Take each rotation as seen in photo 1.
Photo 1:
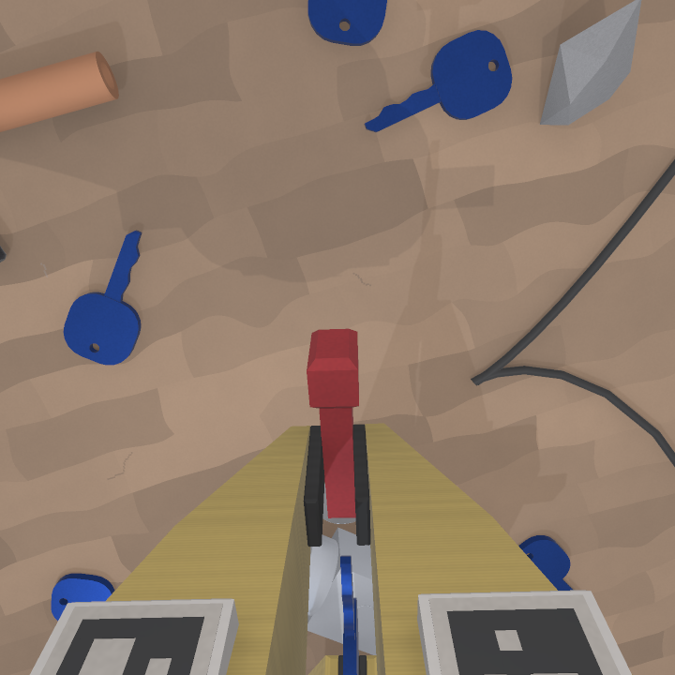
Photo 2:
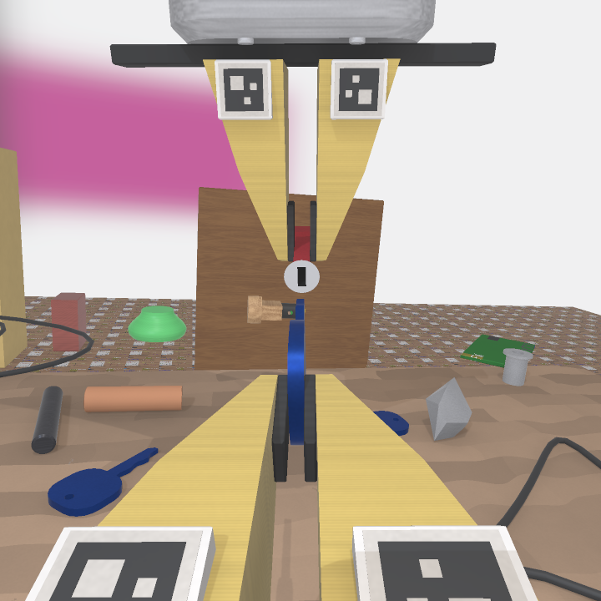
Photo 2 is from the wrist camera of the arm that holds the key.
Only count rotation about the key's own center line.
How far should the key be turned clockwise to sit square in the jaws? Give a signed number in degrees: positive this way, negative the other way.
0
